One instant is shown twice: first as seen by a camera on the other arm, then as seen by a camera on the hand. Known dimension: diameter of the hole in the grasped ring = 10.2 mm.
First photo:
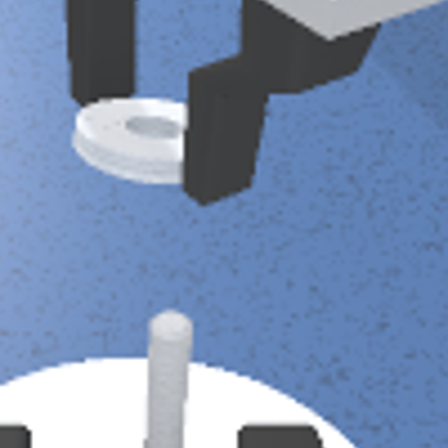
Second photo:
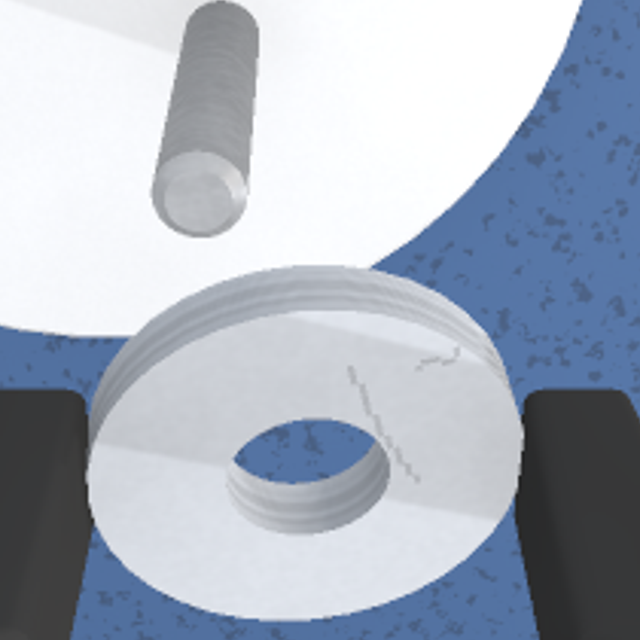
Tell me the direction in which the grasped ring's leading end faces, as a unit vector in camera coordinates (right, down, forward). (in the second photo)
[-0.10, -0.60, 0.79]
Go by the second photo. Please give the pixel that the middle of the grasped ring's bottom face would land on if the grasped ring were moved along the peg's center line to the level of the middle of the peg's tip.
[302, 202]
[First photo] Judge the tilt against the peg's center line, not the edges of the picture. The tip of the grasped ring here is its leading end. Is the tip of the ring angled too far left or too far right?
Too far left
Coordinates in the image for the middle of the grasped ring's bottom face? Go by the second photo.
[301, 428]
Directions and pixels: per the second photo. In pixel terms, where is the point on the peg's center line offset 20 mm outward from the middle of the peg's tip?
[181, 323]
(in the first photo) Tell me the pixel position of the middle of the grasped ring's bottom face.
[152, 151]
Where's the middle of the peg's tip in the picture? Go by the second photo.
[198, 201]
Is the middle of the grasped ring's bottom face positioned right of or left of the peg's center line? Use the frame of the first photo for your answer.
Left
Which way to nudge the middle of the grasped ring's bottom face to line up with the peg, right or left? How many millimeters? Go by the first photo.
5.2 mm right
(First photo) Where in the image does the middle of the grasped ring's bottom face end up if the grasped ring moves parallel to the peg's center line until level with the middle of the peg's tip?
[145, 296]
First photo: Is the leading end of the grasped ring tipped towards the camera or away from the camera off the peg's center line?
Towards
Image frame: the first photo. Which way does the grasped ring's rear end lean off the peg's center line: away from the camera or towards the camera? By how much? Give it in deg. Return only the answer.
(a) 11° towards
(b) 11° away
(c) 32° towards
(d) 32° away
b
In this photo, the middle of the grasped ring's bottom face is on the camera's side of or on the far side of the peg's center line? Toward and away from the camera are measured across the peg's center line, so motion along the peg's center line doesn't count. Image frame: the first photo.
Far side
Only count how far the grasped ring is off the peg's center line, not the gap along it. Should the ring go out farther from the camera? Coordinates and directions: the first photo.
No
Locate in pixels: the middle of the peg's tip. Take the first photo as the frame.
[171, 321]
